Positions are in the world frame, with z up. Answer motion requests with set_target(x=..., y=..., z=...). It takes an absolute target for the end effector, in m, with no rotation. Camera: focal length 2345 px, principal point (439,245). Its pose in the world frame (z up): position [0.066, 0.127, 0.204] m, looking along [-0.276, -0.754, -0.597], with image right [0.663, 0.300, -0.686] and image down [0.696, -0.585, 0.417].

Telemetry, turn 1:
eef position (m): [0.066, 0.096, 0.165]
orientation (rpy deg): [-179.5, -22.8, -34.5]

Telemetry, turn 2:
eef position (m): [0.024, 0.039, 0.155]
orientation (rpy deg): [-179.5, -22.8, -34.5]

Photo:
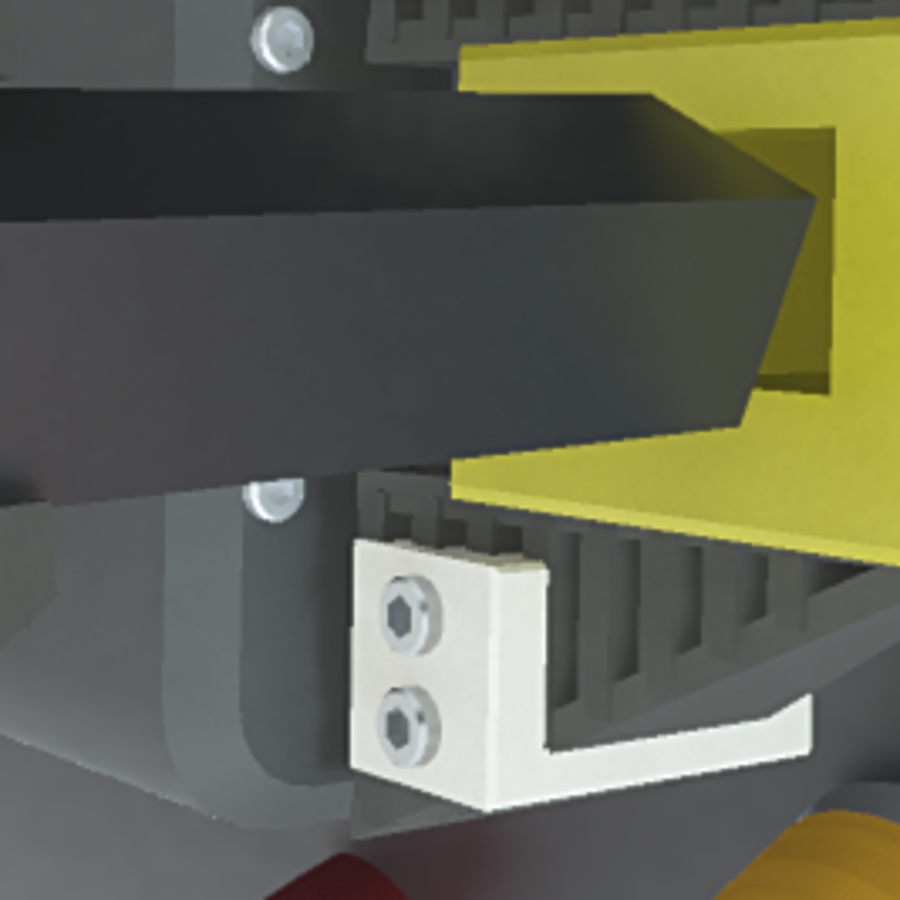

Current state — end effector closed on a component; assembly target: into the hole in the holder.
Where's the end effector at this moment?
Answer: [0.024, 0.039, 0.155]
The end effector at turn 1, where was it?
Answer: [0.066, 0.096, 0.165]
